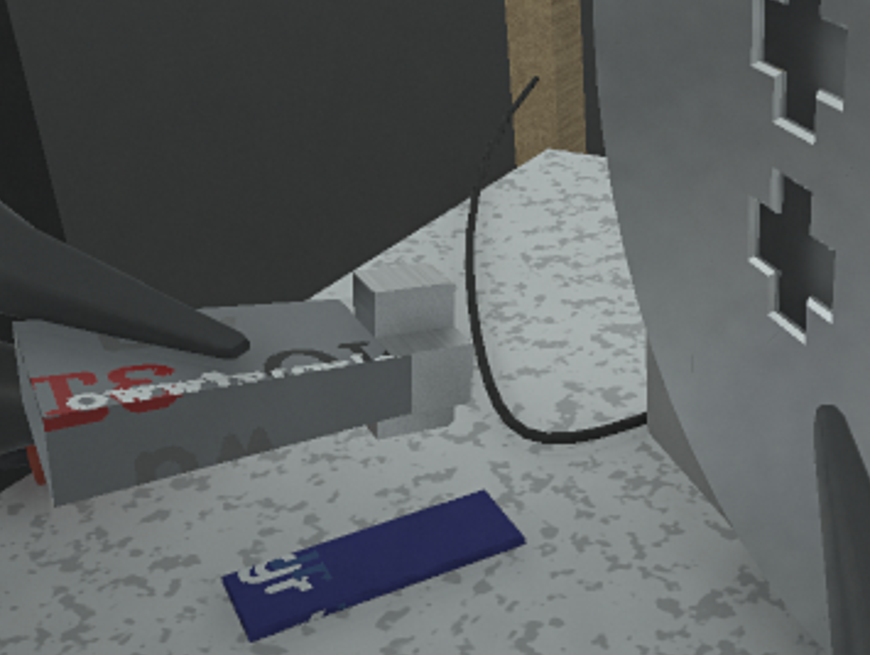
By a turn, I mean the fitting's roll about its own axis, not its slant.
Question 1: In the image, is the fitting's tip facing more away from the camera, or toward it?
away
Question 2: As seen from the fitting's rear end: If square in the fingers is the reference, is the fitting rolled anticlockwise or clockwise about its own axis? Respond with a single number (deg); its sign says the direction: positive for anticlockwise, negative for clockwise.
2
